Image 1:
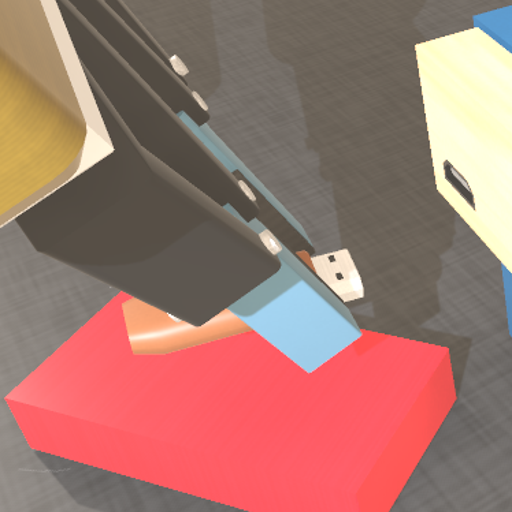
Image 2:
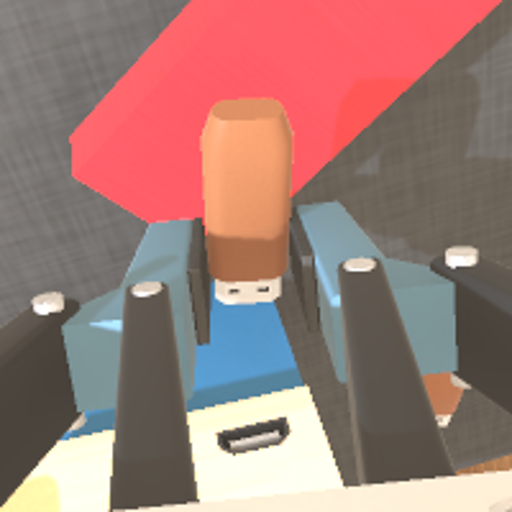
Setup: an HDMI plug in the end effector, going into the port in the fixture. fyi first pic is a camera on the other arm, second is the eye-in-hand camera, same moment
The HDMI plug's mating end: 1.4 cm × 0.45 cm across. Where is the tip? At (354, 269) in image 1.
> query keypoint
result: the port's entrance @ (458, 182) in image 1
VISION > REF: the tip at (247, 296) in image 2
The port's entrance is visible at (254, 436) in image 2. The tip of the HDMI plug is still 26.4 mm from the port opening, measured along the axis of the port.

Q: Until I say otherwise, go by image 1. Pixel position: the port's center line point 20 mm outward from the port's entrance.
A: (376, 211)

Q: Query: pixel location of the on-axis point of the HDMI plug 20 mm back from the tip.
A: (266, 292)

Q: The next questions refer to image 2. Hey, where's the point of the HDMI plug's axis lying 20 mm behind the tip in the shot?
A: (247, 229)

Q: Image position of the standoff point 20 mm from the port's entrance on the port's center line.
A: (246, 378)

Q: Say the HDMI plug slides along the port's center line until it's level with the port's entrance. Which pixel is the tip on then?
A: (257, 374)

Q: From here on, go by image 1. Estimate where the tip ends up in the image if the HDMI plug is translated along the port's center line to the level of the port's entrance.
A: (458, 230)

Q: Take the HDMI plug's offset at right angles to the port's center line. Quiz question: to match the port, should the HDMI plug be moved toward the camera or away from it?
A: Toward it

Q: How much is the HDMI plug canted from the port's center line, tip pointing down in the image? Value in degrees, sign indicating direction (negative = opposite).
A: 6

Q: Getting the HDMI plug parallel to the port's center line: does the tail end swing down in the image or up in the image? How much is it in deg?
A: 6° down

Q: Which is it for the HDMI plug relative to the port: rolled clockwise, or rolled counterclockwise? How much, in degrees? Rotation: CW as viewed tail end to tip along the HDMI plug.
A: 8° clockwise

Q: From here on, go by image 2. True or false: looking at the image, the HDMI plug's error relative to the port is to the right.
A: True

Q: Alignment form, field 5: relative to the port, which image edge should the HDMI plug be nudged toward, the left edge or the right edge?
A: Left edge
